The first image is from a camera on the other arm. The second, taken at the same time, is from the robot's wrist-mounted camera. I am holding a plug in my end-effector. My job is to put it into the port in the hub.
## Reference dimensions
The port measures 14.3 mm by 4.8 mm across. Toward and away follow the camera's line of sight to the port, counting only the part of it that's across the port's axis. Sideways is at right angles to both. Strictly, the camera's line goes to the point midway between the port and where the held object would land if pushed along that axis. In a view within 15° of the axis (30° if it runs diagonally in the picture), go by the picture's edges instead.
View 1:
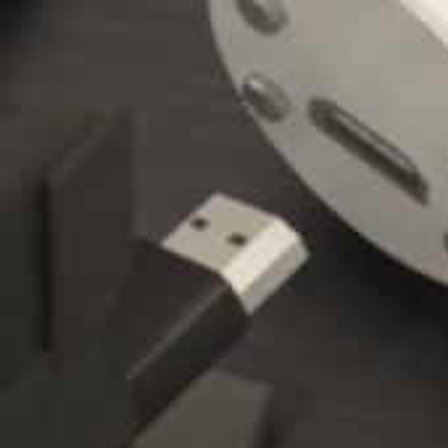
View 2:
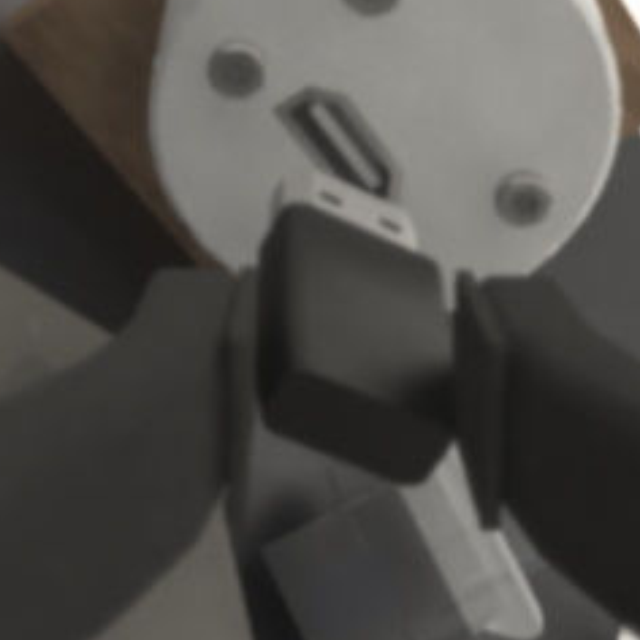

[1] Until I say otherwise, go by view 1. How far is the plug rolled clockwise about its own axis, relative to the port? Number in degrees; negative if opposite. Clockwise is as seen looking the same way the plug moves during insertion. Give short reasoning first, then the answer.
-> Across its tip, its midline runs from [248, 204] to [264, 236]
Matched to the port, that would run from [255, 208] to [257, 231]
So it's rolled about 28° anticlockwise
So: -28
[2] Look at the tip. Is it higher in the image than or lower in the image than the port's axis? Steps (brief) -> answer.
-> Tip at [256, 220], port at [368, 146]
Gap along the axis ≈ 14.9 mm
Pushed straight in, it lands at [353, 128]
Its miss has a component of 22.3 px toward the top of the picture
Scale that way ≈ 9.51 px/mm
Offset = 22.3 / 9.51 = 2.3 mm
So: Higher
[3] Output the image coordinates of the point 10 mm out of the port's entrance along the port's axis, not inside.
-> [304, 207]
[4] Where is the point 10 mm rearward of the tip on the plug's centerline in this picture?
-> [186, 285]
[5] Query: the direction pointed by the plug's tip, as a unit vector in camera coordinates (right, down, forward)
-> [0.64, -0.61, 0.47]
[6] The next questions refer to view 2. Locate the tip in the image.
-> [348, 206]
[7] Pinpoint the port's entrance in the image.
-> [346, 150]
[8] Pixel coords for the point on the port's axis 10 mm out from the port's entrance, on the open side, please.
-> [347, 201]
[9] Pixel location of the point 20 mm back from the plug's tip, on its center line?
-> [353, 330]
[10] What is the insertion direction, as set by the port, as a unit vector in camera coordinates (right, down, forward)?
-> [0.02, -0.55, 0.84]
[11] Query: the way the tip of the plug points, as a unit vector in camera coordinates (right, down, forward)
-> [0.01, -0.55, 0.84]
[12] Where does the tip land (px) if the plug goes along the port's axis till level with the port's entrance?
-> [345, 130]
